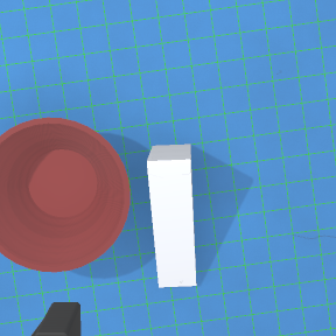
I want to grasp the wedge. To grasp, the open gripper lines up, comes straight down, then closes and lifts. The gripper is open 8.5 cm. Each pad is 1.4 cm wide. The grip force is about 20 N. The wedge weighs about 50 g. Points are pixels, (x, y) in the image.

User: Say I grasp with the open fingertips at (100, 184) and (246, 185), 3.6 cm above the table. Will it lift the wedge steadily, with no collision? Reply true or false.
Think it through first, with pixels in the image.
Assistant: Way in: clear.
The fingers overlap it by 0.6 cm from their tips.
Width at the pads: 2.4 cm
Once gripped, the pads press on it head-on.
Weight: about 50 g
Center of mass: (172, 201), 1.8 cm horizontally from the middle of where it's gripped
The pads can hold that.
Answer: true
